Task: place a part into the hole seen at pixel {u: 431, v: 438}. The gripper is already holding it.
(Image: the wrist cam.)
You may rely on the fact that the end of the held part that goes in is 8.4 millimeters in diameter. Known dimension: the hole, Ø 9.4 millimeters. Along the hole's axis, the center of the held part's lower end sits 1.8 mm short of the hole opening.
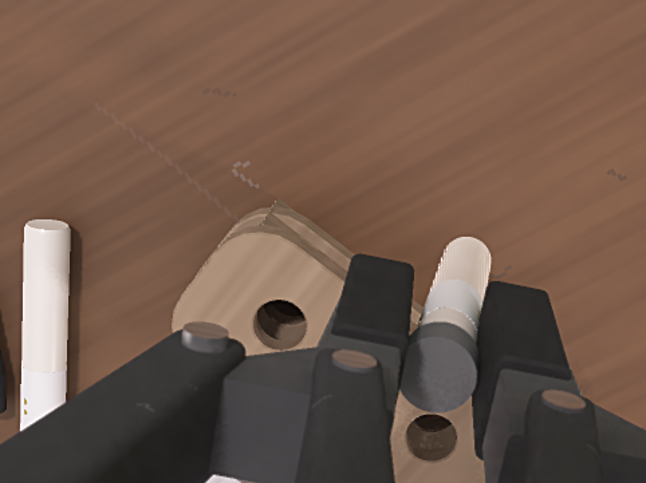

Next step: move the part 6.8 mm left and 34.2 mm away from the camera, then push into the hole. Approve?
Not yet. Tilt the part's back end 5 deg right, pivoting on its tip. Then make that move, and slide it straight in.
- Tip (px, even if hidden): (466, 259)
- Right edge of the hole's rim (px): (456, 438)
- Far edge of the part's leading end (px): (467, 280)
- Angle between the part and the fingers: 5 deg
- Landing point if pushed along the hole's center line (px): (466, 256)
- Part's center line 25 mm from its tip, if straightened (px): (470, 303)
